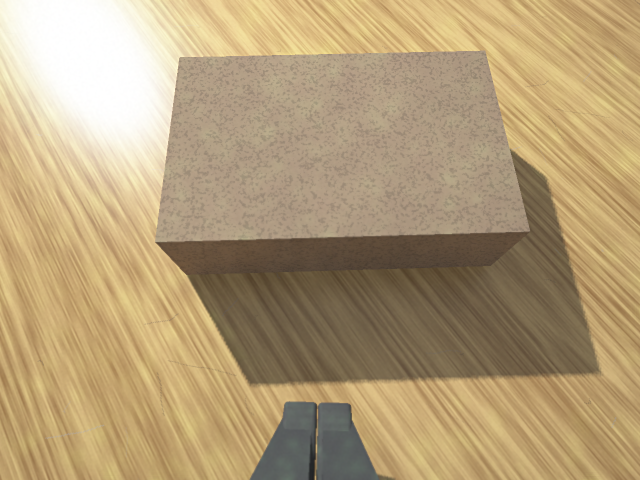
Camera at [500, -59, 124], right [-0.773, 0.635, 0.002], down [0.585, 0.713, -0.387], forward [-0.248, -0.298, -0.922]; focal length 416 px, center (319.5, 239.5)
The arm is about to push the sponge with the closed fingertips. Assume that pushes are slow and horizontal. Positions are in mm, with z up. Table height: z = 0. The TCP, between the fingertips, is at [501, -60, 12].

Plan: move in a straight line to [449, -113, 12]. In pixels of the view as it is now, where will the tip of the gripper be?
[338, 162]

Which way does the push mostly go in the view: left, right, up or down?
up

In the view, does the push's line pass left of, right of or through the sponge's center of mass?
Through it

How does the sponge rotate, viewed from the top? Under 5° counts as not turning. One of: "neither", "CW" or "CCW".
neither

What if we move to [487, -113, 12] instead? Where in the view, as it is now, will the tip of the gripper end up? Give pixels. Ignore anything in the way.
[237, 232]

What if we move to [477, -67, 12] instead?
[368, 330]
